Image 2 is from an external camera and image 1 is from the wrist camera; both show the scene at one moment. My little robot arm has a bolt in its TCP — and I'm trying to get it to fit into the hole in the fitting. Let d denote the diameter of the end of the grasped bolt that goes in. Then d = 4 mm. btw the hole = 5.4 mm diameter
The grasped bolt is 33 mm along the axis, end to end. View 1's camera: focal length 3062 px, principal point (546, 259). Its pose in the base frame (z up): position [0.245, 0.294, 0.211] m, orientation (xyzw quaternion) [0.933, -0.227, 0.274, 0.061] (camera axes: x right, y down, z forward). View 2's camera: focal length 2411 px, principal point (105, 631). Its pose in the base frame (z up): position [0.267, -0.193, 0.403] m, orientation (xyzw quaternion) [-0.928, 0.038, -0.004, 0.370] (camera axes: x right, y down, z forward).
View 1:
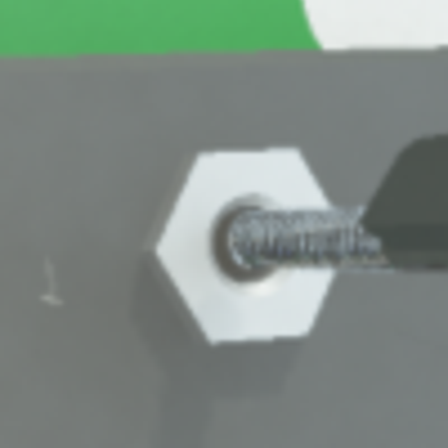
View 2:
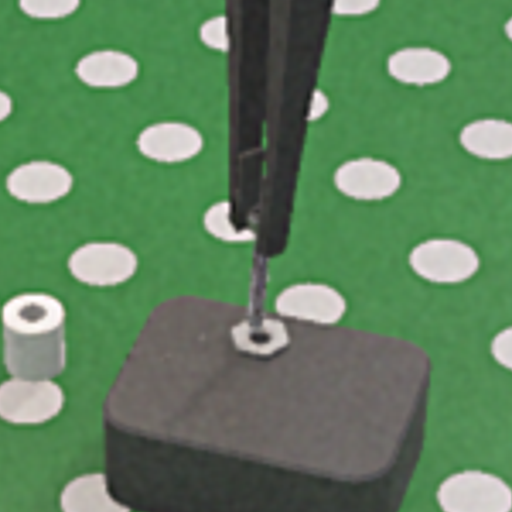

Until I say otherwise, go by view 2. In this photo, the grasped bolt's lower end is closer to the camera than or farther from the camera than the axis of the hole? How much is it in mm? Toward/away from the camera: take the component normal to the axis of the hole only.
0.8 mm farther
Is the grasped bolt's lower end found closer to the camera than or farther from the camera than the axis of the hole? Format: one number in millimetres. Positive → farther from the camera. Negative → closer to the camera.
+0.8
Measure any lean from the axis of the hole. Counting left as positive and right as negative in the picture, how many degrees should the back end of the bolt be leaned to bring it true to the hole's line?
2°
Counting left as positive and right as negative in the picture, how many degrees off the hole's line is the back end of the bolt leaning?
-2°
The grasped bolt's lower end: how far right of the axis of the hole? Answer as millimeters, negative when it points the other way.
-1.3
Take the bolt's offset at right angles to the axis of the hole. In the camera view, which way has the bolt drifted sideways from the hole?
To the left
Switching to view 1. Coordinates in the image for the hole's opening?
(253, 245)
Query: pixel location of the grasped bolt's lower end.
(253, 239)
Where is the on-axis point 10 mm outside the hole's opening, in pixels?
(325, 242)
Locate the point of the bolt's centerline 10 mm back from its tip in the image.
(332, 239)
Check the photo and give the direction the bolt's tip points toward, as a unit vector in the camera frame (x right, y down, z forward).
[-0.58, 0.00, 0.82]
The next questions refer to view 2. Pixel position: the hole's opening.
(260, 335)
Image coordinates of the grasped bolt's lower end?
(255, 324)
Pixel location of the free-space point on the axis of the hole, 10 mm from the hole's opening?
(261, 302)
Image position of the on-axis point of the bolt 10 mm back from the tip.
(257, 292)
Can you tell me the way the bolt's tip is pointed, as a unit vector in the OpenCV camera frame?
[-0.02, 0.67, 0.75]
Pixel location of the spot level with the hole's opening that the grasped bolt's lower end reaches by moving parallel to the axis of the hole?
(254, 333)
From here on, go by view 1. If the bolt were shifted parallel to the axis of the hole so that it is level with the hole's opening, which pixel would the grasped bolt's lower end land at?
(233, 240)
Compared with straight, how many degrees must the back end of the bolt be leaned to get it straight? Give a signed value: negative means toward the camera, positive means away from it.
-3°
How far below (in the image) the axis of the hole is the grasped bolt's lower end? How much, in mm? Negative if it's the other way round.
-0.3
